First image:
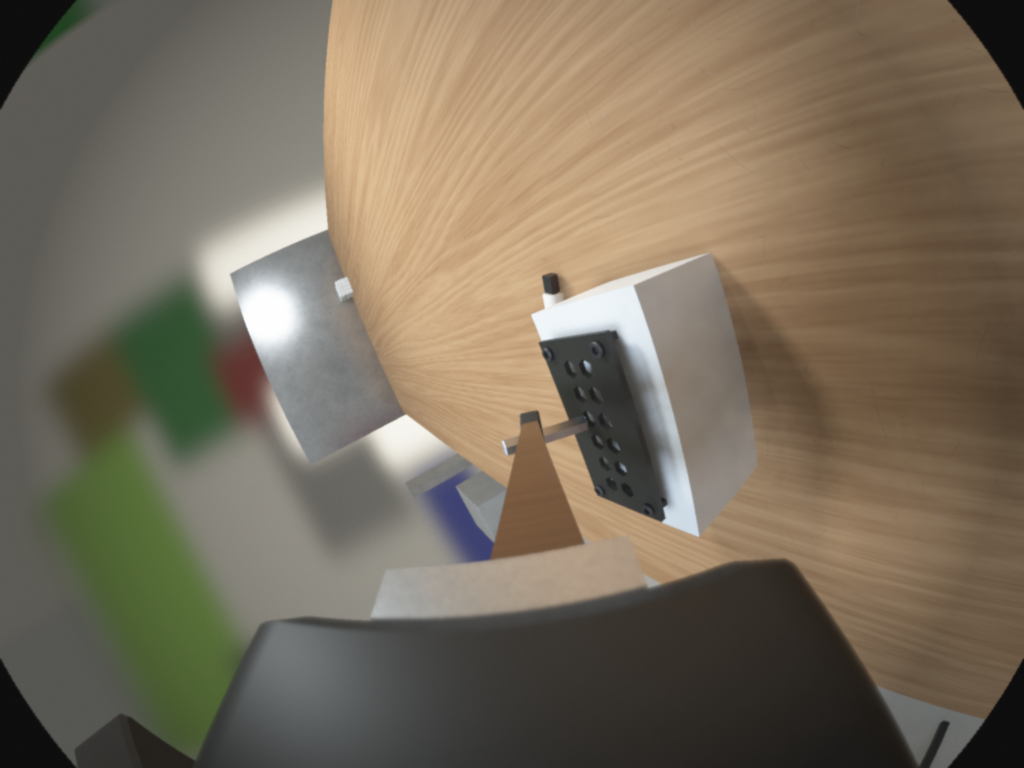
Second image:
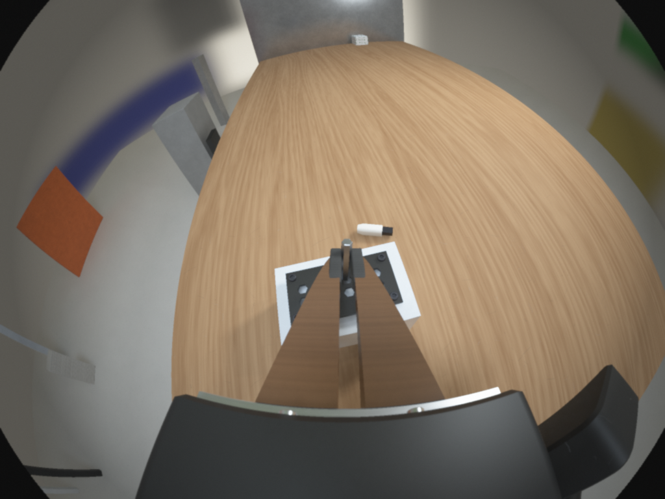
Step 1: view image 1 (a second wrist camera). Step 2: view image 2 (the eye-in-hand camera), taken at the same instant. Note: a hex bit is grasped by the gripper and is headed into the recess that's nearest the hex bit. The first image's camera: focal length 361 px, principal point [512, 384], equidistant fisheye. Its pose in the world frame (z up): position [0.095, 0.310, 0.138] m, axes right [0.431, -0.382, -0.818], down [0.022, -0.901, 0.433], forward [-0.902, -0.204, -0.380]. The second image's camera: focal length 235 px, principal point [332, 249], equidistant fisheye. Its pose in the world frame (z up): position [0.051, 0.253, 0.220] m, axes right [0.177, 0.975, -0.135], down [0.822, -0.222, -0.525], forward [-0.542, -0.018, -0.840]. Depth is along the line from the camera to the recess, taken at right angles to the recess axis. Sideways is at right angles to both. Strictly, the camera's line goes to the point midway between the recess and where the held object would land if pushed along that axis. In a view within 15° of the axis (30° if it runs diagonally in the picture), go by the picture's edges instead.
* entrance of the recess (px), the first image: [588, 419]
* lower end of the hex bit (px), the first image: [585, 422]
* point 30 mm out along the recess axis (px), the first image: [531, 456]
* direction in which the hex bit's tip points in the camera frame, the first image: [0.94, -0.26, 0.20]
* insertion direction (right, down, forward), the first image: [0.82, -0.43, 0.38]
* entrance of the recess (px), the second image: [346, 279]
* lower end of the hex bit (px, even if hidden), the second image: [345, 277]
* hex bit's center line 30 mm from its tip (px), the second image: [346, 247]
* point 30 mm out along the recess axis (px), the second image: [342, 259]
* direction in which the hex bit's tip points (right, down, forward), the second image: [0.01, 0.72, 0.69]
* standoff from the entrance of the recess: 1.9 mm
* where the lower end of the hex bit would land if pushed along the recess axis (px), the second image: [345, 278]
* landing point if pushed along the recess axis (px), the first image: [588, 420]
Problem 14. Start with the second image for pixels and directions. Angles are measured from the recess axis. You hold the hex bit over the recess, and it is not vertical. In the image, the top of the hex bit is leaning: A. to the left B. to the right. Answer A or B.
B
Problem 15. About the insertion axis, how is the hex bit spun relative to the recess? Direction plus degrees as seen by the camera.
CW 11°
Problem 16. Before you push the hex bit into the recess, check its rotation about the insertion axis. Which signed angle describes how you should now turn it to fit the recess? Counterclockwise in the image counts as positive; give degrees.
+11°
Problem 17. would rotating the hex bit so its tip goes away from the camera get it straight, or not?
yes
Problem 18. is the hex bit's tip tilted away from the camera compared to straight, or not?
no
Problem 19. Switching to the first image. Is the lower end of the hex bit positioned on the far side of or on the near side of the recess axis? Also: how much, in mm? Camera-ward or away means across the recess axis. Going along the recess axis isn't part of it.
far side, 0.9 mm
